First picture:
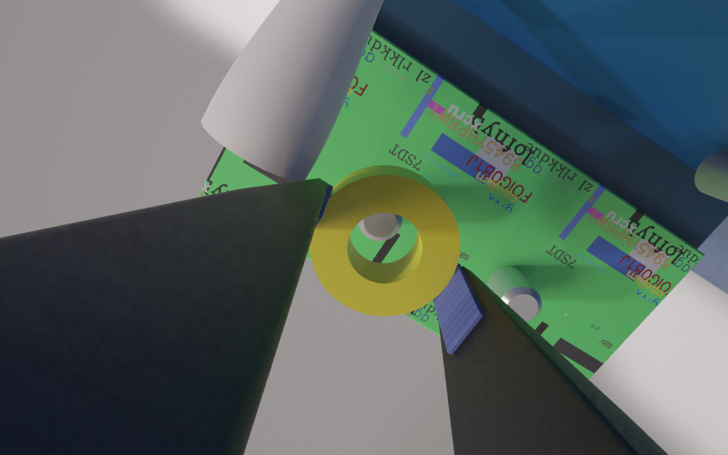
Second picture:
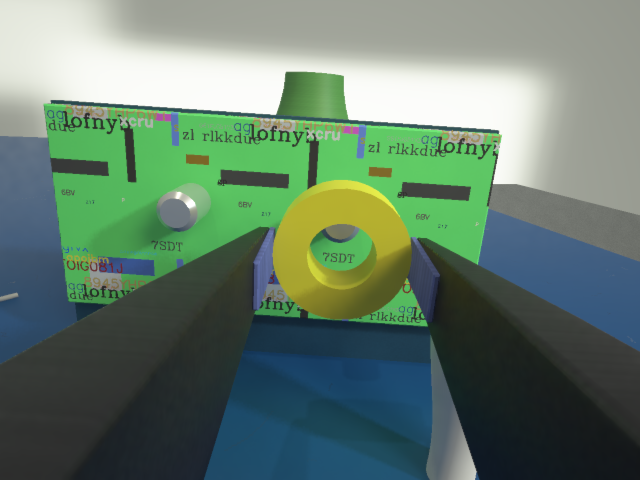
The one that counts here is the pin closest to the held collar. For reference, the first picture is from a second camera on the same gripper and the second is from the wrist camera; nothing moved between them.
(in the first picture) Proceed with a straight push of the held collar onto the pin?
Yes. It's lined up and straight, so slide it straight on.
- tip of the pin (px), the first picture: (380, 221)
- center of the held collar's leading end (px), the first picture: (383, 231)
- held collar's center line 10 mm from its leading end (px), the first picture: (384, 243)
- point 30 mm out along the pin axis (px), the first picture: (381, 256)
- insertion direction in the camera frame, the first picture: [0.03, -0.31, 0.95]
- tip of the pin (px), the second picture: (340, 224)
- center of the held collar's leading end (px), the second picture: (340, 241)
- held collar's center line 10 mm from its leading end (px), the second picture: (341, 252)
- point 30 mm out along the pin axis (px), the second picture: (342, 254)
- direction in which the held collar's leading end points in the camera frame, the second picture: [0.03, -0.30, 0.95]
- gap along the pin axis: 14.1 mm
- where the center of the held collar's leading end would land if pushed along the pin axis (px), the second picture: (339, 228)
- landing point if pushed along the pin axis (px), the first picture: (382, 217)
